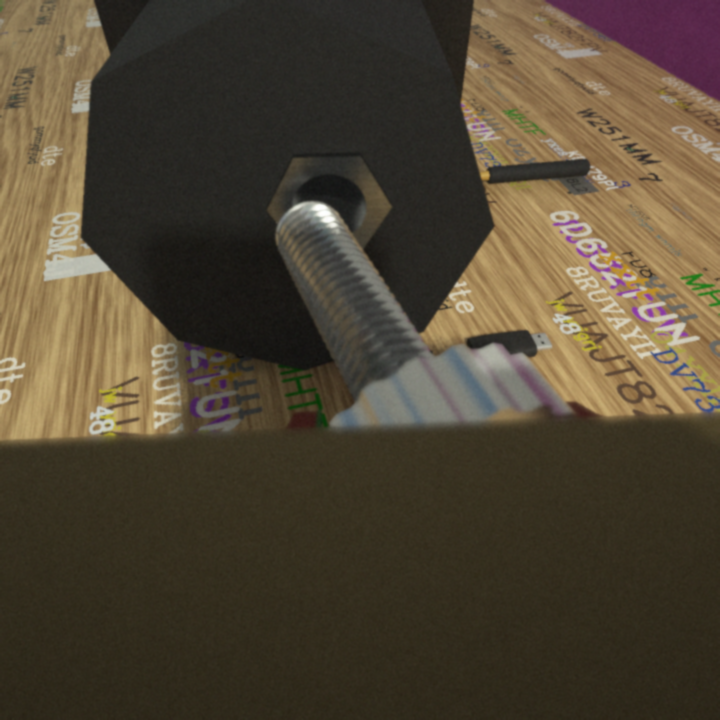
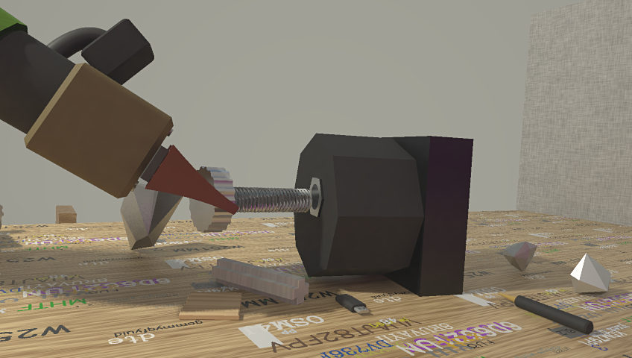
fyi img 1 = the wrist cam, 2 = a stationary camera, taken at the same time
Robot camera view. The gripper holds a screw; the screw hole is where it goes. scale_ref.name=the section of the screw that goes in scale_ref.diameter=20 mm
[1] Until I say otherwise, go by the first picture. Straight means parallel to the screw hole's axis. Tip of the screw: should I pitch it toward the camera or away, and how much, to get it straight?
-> Toward, 2.8°
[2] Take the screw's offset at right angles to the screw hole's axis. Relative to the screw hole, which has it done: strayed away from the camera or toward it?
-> away
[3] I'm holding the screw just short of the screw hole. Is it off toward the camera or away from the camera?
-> It's off away from the camera.
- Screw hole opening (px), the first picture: (329, 208)
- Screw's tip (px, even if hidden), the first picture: (307, 231)
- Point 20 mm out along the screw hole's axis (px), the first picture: (330, 250)
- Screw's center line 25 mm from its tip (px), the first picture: (337, 281)
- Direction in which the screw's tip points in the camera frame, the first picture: [-0.36, -0.66, 0.66]
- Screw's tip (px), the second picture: (306, 200)
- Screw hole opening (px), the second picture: (314, 196)
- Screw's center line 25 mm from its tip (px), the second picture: (281, 200)
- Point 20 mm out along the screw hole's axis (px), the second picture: (291, 196)
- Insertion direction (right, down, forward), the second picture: [0.95, 0.03, 0.32]
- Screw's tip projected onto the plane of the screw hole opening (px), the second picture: (312, 200)
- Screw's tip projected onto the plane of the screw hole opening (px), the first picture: (308, 220)
